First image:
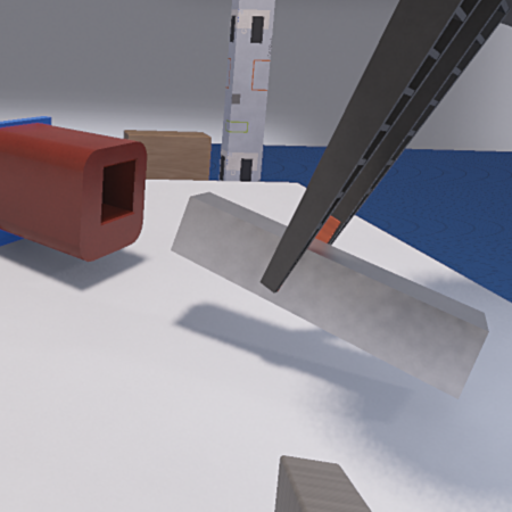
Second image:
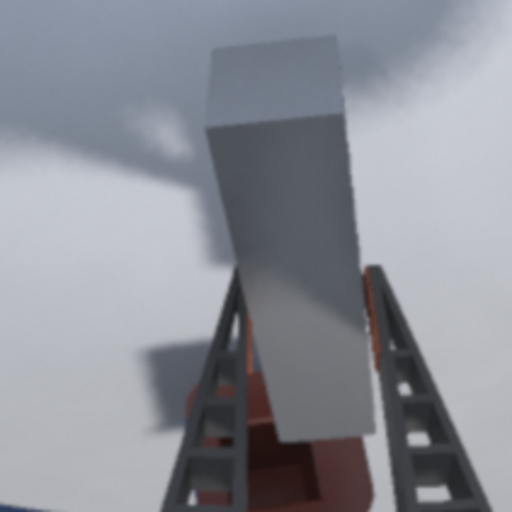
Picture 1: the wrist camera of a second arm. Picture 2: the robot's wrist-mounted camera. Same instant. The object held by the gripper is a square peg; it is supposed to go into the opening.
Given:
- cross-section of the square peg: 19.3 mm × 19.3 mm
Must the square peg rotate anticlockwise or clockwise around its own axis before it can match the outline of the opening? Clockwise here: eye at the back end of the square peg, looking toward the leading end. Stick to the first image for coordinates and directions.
Anticlockwise

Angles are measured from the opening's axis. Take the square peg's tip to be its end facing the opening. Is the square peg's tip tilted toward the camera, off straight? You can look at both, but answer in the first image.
Yes.

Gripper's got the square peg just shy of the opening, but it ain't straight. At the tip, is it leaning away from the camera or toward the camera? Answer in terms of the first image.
Toward

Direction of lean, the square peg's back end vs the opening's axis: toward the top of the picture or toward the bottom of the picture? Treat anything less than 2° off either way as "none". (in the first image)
Down

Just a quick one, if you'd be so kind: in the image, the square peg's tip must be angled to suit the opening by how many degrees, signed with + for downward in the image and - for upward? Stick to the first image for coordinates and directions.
+10°

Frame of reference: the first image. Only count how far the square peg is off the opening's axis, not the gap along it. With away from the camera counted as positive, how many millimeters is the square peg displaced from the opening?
-11.0 mm

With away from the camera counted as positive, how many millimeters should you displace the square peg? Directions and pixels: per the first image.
11.0 mm

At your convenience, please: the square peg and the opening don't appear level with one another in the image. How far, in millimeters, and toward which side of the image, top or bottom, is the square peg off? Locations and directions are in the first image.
Toward the bottom, 3.7 mm

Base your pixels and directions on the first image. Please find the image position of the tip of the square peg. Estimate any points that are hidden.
[190, 220]

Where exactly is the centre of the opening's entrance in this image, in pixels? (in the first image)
[119, 190]

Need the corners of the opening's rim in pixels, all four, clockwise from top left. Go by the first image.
[104, 167], [137, 159], [134, 212], [101, 223]

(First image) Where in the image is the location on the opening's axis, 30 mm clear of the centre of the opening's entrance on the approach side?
[187, 208]

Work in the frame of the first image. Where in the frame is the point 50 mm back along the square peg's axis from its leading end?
[345, 294]

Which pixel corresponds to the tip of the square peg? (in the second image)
[326, 399]

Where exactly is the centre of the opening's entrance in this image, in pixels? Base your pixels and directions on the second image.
[268, 462]

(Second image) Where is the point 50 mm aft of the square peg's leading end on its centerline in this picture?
[299, 232]

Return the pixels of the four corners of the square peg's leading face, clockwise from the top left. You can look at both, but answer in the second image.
[280, 365], [370, 358], [376, 434], [280, 442]

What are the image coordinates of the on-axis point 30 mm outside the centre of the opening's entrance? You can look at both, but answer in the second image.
[270, 419]

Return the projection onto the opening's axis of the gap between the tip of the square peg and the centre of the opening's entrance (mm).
37.5 mm

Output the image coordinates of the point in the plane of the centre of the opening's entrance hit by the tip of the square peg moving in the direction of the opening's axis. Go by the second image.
[316, 456]

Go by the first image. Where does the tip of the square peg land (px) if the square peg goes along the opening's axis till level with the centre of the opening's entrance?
[102, 196]
